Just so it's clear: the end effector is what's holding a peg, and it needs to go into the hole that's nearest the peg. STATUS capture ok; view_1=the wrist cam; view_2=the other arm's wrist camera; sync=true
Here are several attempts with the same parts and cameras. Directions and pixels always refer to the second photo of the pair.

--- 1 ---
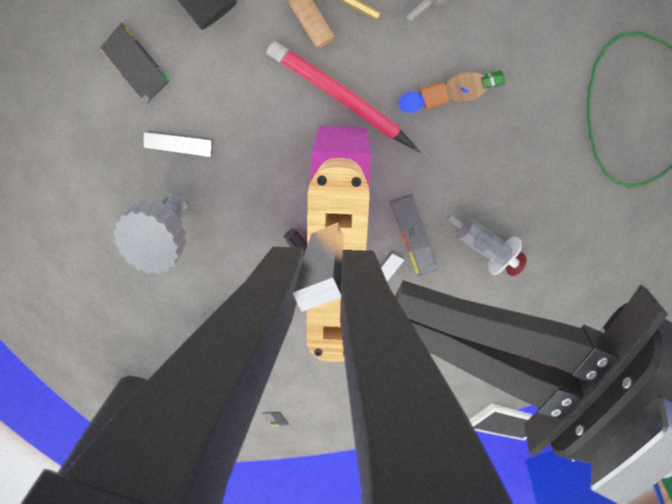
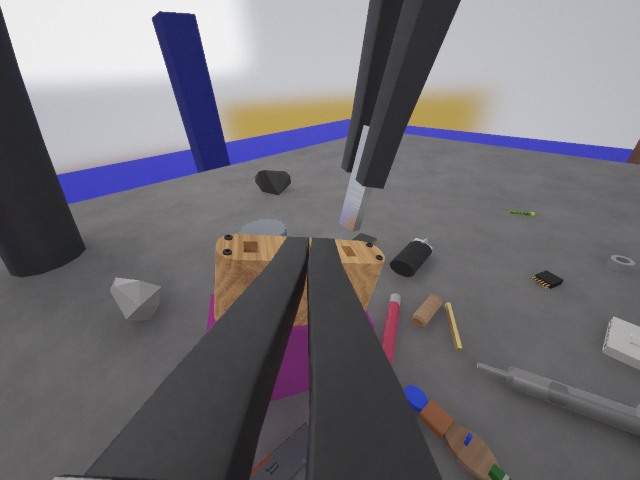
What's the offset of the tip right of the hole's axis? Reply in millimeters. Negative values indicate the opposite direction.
-3.6

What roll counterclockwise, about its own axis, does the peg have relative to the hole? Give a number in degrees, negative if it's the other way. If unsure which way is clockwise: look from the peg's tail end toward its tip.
25
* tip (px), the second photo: (349, 226)
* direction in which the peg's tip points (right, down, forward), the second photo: [-0.20, 0.87, 0.46]

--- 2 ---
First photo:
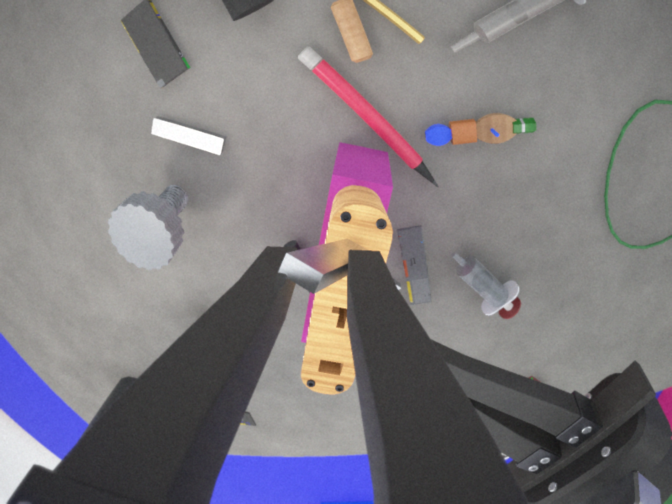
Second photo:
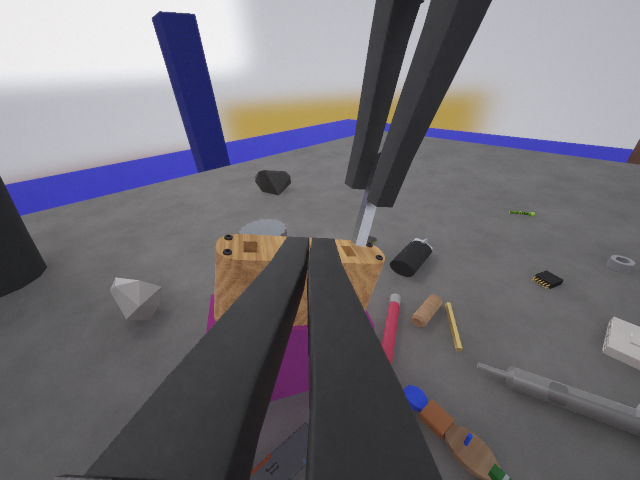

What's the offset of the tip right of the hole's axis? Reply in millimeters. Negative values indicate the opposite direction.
3.8

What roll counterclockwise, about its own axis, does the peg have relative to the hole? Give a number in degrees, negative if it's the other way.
-13
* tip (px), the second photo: (357, 244)
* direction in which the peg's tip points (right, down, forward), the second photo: [-0.25, 0.96, 0.10]
